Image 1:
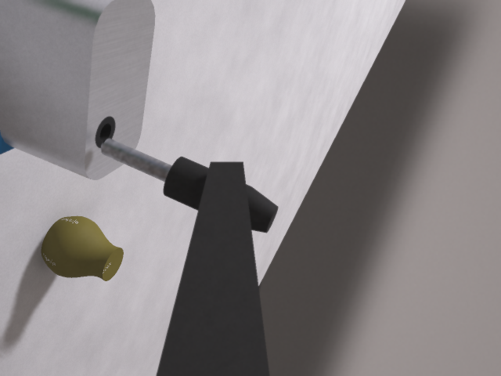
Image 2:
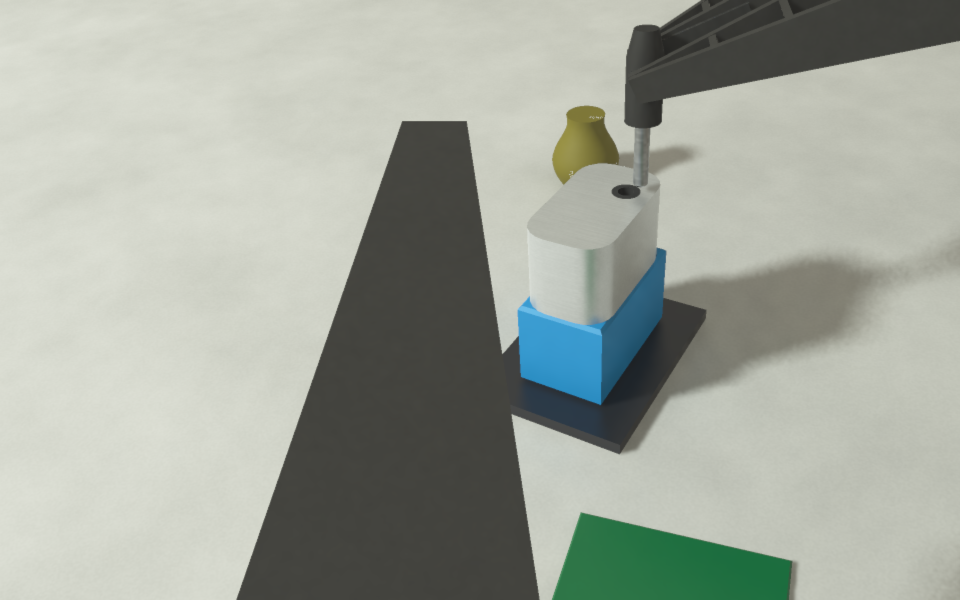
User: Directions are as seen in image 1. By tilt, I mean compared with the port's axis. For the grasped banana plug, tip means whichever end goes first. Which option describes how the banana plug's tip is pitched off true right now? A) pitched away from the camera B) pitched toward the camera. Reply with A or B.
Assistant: B
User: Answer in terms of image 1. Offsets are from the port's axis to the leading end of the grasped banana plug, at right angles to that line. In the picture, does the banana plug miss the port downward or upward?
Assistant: It misses downward in the picture.
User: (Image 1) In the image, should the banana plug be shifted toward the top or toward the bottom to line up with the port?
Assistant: Toward the top
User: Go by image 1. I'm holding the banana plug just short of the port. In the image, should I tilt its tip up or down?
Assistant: Down
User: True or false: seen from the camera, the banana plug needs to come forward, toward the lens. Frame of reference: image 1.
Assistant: False
